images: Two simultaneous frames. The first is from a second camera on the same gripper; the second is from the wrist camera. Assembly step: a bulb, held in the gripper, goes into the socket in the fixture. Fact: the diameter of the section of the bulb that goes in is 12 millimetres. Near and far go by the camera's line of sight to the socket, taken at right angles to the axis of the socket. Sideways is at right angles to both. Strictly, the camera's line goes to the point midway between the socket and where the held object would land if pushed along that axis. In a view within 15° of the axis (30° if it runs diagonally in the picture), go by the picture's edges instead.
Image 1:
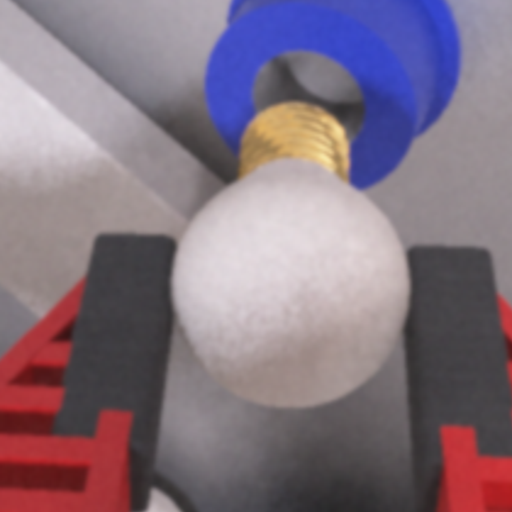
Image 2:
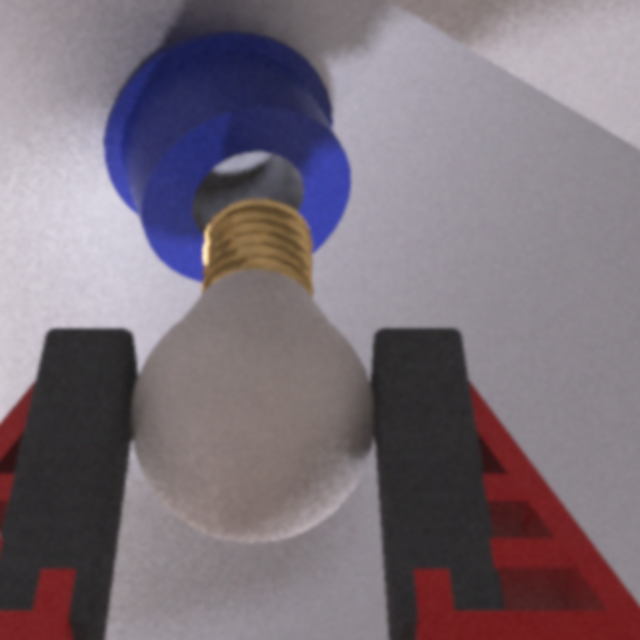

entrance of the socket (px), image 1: (308, 103)
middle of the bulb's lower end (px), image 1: (294, 146)
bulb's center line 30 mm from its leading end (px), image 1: (289, 314)
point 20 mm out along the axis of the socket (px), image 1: (251, 198)
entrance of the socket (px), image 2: (248, 201)
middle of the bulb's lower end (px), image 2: (259, 237)
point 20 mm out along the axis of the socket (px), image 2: (298, 312)
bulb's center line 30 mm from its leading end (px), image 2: (252, 451)
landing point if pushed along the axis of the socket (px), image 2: (240, 196)
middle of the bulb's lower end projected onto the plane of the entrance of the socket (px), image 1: (315, 111)

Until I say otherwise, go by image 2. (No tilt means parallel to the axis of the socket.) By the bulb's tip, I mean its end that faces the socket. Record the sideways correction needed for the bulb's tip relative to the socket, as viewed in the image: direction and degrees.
Left, 16°

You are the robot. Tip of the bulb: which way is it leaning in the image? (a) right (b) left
a

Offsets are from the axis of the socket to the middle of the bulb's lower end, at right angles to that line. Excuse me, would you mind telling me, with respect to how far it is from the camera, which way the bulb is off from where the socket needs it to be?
Too near the camera

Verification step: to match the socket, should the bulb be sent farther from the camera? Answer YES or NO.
YES

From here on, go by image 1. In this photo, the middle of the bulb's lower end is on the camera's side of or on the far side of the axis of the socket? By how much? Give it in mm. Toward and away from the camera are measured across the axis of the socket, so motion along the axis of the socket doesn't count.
0 mm

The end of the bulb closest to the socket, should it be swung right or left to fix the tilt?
It should be swung right.
